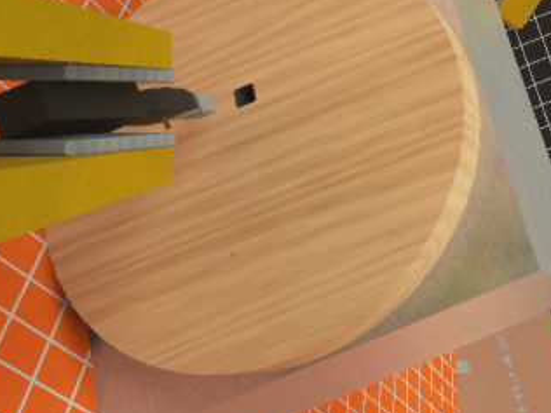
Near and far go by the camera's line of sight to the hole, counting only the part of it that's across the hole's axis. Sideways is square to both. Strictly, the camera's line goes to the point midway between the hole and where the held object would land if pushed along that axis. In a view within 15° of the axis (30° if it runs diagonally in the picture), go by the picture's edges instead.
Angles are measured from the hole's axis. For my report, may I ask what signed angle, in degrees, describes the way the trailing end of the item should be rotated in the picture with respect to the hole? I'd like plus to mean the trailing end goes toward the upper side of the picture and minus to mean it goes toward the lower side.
+14°
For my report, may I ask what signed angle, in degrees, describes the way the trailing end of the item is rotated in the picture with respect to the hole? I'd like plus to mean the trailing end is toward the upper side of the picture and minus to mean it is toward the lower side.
-14°
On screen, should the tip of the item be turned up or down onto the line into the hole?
down
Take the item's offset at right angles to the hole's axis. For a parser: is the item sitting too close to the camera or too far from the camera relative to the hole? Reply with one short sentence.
It is too far from the camera.
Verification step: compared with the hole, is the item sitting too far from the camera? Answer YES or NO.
YES
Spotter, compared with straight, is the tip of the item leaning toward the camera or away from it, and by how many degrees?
Away from the camera, 14°
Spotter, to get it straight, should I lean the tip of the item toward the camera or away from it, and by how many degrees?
Toward the camera, 14°
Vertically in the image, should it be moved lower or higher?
Higher
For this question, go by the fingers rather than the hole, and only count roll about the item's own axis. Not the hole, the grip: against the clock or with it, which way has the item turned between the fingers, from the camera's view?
against
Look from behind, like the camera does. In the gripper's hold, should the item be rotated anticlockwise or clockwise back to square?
It should be rotated clockwise by 23 degrees.
